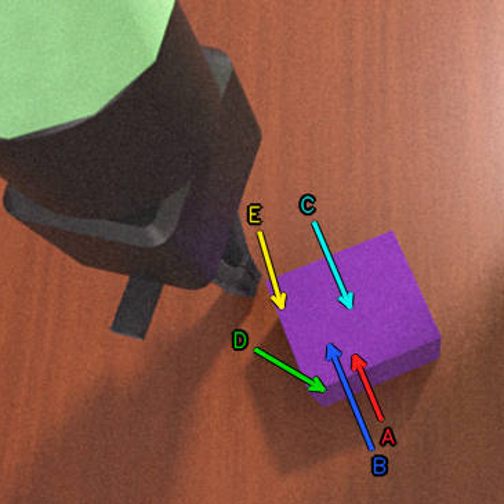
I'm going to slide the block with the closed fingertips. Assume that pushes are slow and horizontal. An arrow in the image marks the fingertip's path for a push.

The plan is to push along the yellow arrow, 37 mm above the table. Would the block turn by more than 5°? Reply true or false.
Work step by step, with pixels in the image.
The push goes from (259, 233) to (281, 306).
In the image, it goes mostly down.
The center of mass is at (357, 321). Projected to the push's height, it's at (353, 311).
The push's line passes left of the center of mass.
Pushing down, left of the center of mass, turns it counterclockwise.
Answer: true
